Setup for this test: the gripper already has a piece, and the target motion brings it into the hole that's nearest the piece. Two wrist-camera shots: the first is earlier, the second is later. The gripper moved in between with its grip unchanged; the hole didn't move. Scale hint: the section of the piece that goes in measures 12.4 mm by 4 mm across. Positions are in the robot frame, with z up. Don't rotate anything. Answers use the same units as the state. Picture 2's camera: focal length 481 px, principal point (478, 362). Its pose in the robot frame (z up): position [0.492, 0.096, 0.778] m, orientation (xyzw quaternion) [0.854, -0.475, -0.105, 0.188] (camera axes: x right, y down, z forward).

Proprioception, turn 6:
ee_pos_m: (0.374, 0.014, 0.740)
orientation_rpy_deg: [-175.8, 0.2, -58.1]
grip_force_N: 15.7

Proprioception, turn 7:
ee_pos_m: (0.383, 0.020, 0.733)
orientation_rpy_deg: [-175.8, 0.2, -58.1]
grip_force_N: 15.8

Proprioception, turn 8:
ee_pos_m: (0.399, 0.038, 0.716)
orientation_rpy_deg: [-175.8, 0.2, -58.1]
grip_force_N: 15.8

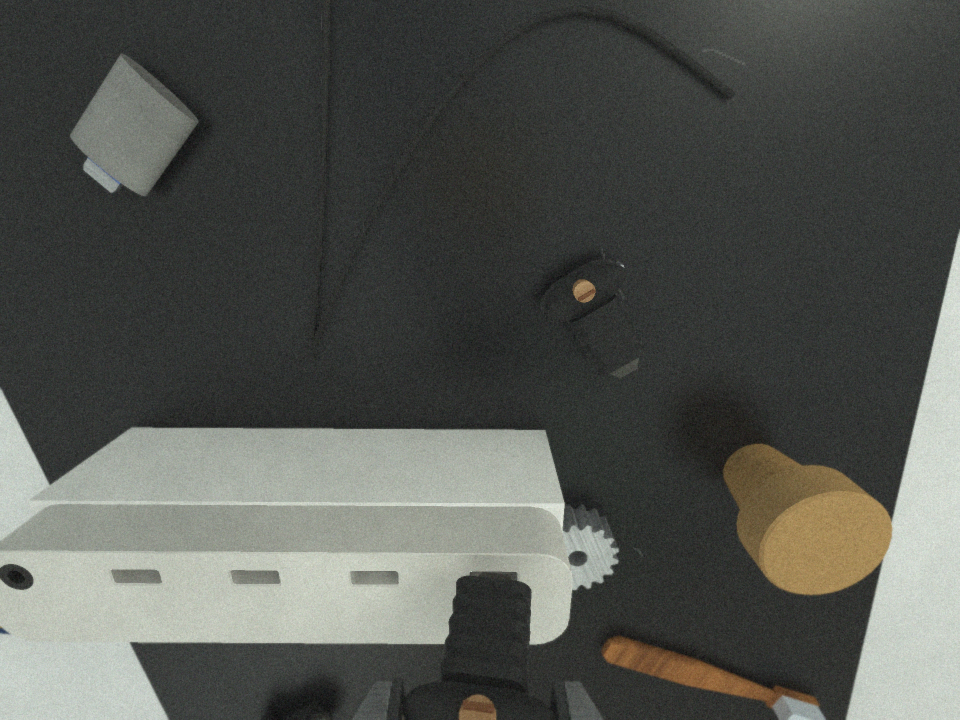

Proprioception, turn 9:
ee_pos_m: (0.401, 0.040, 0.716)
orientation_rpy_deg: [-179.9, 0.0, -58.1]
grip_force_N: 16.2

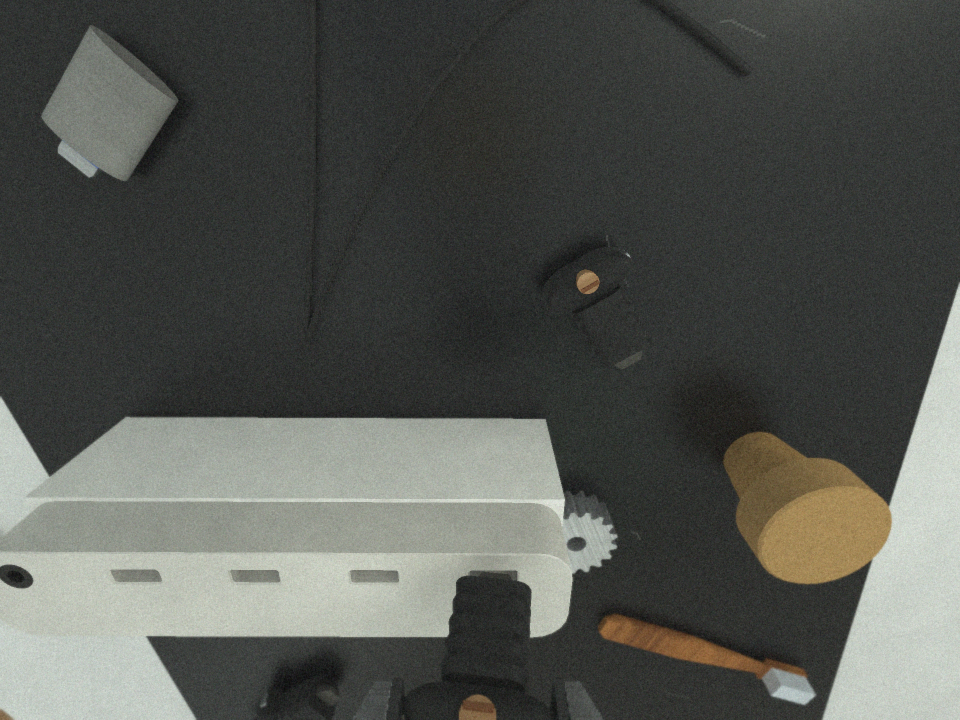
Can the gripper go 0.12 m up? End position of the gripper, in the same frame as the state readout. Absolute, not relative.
(0.401, 0.040, 0.836)
